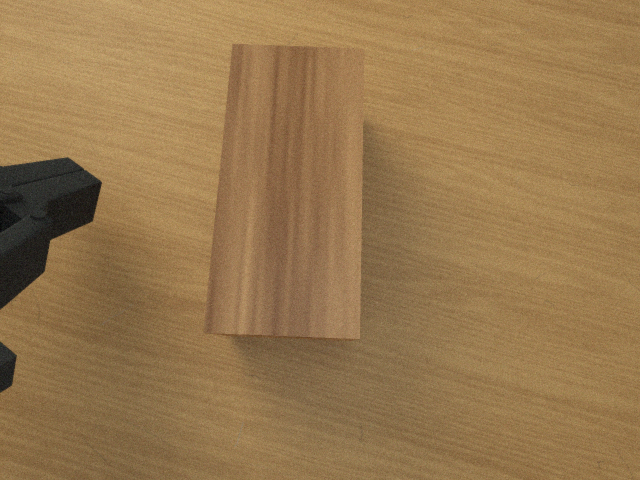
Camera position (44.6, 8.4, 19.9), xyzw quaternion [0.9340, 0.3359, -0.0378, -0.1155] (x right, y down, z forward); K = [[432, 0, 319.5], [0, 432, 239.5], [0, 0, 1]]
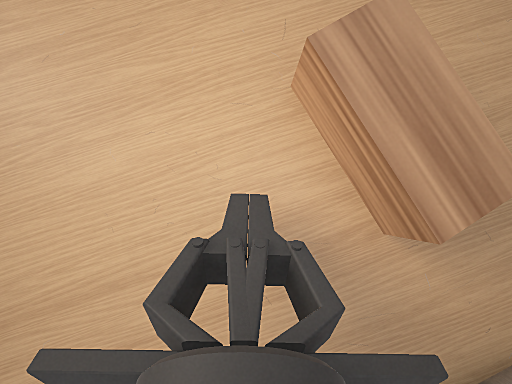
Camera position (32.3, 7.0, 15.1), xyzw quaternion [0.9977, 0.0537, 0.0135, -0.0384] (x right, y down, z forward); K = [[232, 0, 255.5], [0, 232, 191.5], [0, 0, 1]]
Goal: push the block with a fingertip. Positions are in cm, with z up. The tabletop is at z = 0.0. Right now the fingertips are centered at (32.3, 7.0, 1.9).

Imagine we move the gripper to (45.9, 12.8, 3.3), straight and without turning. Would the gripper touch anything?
Yes
